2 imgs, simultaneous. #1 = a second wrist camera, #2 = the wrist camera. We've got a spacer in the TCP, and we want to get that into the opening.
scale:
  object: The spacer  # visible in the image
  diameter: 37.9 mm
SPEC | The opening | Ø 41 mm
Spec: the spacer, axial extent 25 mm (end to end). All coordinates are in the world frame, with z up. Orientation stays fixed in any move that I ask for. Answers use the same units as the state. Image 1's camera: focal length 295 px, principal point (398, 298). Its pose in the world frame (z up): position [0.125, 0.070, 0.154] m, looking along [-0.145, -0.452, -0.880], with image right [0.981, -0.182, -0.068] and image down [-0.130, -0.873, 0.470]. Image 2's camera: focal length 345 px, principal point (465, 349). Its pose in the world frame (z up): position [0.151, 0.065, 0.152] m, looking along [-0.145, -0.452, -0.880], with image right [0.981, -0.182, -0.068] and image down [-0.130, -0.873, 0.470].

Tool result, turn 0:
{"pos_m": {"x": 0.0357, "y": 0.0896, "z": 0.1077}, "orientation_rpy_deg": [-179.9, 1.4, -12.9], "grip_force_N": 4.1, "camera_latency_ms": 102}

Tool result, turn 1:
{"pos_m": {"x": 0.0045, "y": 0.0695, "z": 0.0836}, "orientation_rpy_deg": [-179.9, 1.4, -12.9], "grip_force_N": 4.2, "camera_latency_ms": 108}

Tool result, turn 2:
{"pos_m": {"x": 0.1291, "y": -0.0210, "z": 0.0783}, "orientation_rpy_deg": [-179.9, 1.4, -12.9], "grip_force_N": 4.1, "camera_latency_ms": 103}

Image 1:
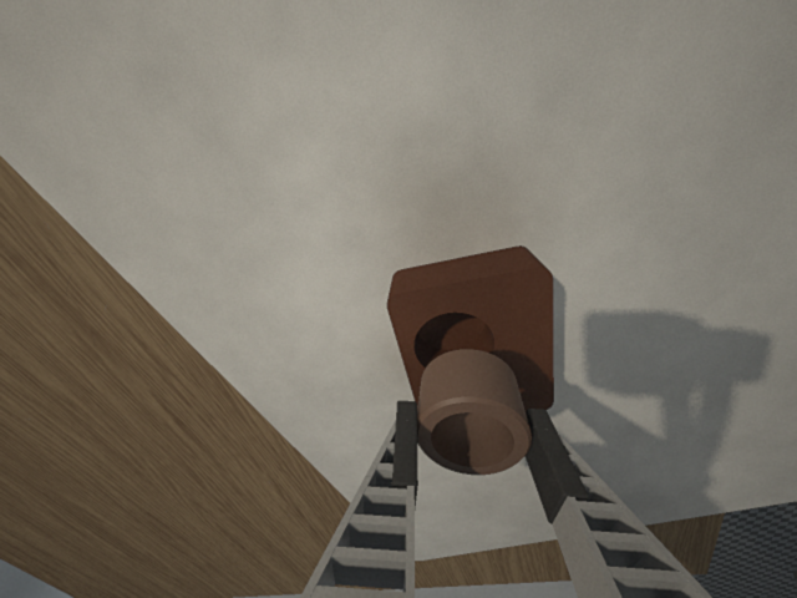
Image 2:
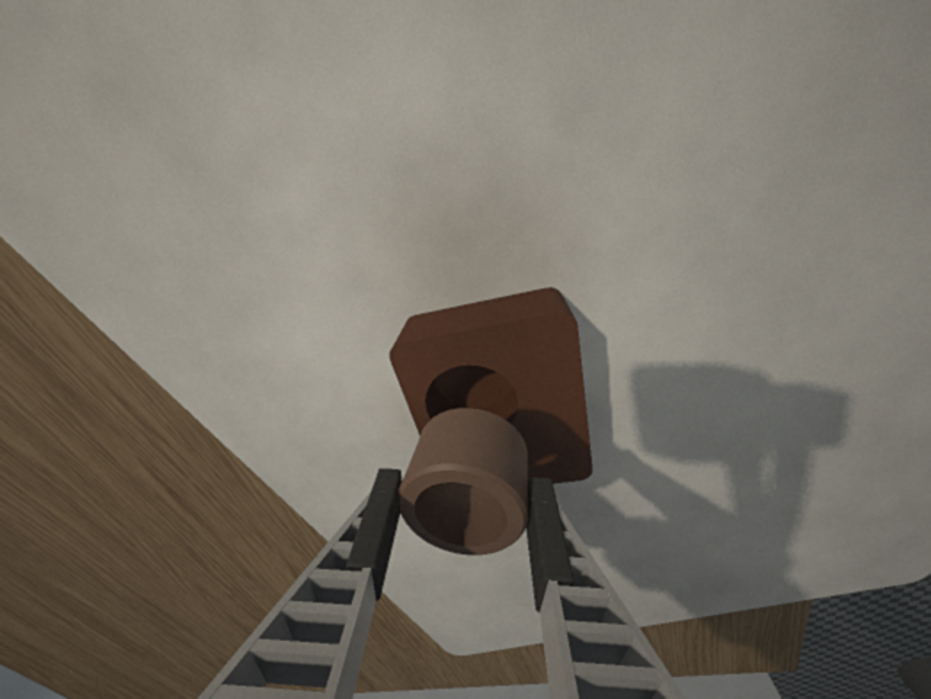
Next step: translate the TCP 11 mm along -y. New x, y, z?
{"x": 0.1291, "y": -0.0320, "z": 0.0783}

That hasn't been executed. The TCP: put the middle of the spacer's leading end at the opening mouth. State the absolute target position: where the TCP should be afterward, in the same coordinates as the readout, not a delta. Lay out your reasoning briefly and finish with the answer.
Now at {"x": 0.1291, "y": -0.0210, "z": 0.0783}
Move by {"x": -0.0029, "y": -0.0042, "z": -0.0329}
x: 0.1291 - 0.0029 = 0.1262
y: -0.0210 - 0.0042 = -0.0252
z: 0.0783 - 0.0329 = 0.0454
So: {"x": 0.1262, "y": -0.0252, "z": 0.0454}

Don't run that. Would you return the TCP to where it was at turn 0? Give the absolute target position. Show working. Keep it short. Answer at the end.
Now at {"x": 0.1291, "y": -0.0210, "z": 0.0783}
Move by {"x": -0.0934, "y": 0.1106, "z": 0.0294}
x: 0.1291 - 0.0934 = 0.0357
y: -0.0210 + 0.1106 = 0.0896
z: 0.0783 + 0.0294 = 0.1077
So: {"x": 0.0357, "y": 0.0896, "z": 0.1077}
